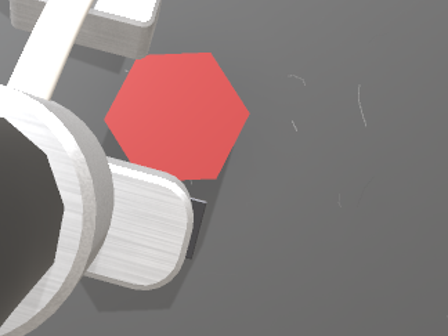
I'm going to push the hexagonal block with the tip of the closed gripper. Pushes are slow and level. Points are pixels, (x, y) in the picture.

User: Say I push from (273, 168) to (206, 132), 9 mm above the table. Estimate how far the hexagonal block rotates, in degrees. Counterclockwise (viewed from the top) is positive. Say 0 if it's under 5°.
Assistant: 0
